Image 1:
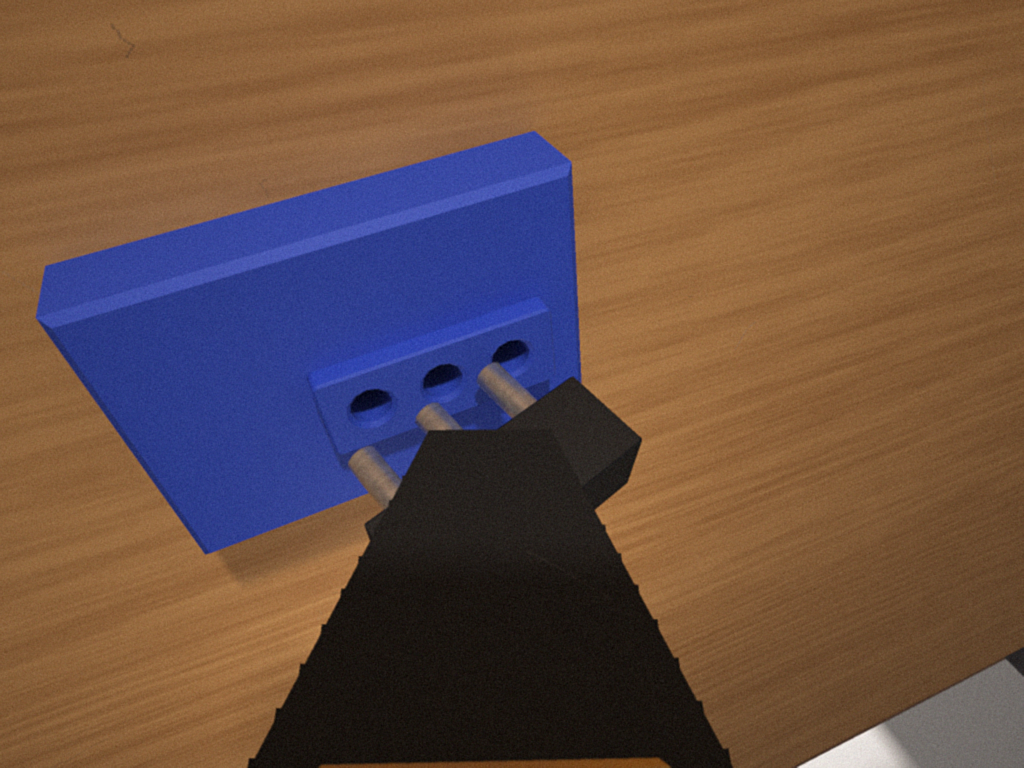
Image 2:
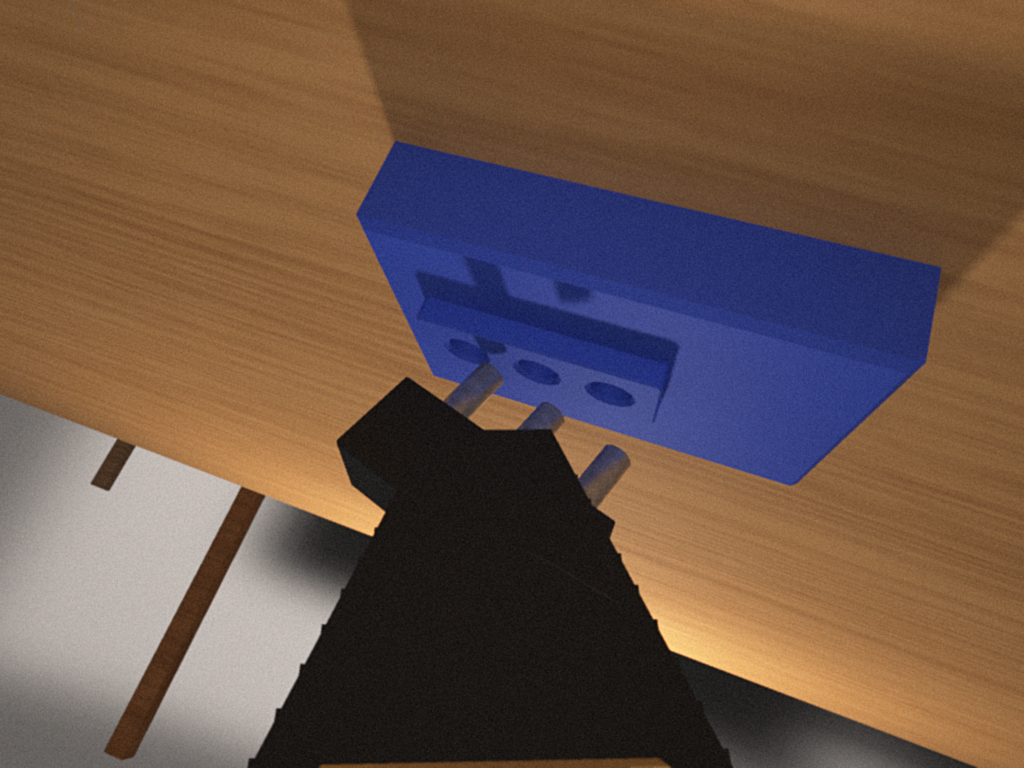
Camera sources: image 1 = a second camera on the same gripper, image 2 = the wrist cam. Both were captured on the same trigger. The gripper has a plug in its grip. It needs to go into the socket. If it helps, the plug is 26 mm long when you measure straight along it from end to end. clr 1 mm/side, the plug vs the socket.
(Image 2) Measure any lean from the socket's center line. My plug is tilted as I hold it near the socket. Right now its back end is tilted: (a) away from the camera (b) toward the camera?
b

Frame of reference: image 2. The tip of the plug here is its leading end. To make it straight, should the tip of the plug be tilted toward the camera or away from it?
The tip should be tilted 11° toward the camera.

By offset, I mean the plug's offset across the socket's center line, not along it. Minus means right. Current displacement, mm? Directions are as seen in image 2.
-4.5 mm

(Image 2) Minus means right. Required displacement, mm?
4.5 mm

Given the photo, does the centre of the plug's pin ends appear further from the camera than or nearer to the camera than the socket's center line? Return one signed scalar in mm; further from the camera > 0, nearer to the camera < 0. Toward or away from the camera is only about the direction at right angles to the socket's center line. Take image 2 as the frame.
-0.6

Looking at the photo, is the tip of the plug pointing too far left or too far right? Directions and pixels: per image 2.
It's pointing too far right.
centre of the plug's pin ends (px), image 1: (427, 414)
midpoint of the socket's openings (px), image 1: (444, 383)
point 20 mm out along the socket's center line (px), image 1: (488, 468)
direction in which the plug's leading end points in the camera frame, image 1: [-0.65, -0.63, 0.43]
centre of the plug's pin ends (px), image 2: (552, 413)
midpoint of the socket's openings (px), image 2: (536, 372)
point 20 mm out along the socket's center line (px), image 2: (491, 489)
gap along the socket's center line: 5.6 mm
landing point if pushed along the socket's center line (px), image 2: (563, 381)
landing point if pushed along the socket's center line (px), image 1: (417, 391)

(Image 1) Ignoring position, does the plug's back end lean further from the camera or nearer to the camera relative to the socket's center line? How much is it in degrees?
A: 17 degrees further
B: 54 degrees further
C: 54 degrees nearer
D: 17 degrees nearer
A

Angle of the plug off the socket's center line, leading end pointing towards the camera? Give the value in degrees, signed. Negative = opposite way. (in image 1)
17
